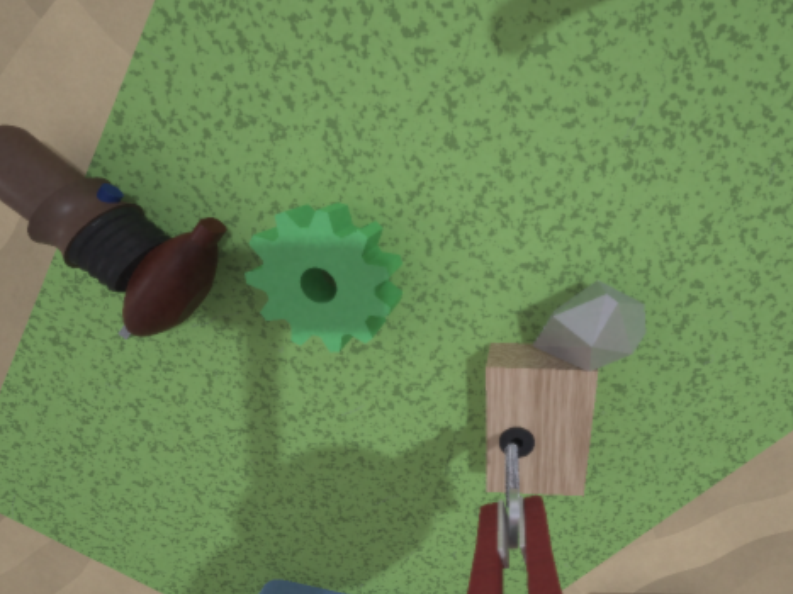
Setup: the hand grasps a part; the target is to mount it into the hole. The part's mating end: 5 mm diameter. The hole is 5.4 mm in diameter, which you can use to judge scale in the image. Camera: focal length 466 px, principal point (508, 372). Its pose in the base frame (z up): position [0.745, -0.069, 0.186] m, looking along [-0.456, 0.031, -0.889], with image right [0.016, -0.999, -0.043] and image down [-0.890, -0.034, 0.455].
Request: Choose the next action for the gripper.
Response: Tilt the part's back end 3 deg left, pivoting on its leading end. Move the part 2.0 mm right and 6.1 mm to the far side. Then slide it straight in.

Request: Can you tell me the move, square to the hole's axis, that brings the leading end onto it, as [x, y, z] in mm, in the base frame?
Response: [-6.2, -1.9, 0.0]

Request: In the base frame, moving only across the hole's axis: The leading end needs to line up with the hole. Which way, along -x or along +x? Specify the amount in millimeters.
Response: -x, 6.2 mm

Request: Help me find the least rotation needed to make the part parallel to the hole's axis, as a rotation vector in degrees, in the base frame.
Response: [-3, -1, 0]

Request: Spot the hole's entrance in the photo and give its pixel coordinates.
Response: (516, 443)

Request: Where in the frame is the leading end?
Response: (511, 448)

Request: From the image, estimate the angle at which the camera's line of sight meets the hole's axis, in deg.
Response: 36 deg

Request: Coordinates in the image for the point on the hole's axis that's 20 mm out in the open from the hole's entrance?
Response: (515, 474)

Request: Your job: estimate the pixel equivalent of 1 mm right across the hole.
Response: 2.4

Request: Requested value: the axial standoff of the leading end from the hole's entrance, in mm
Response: 11.9 mm

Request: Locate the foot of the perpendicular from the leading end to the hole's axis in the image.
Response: (516, 461)

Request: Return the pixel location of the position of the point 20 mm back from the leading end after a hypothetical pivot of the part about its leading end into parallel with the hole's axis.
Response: (509, 482)

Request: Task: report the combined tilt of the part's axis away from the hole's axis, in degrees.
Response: 3 deg
